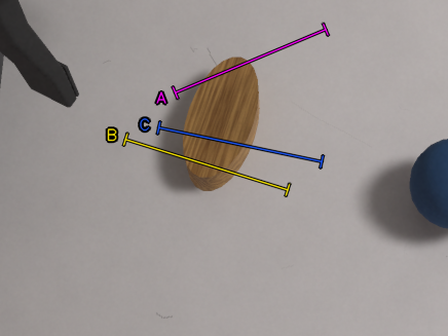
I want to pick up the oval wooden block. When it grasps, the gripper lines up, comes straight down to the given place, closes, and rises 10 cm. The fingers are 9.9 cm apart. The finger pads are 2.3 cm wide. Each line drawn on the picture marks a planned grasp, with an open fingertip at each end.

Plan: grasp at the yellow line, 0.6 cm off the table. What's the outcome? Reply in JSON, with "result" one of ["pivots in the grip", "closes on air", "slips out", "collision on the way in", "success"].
{"result": "success"}
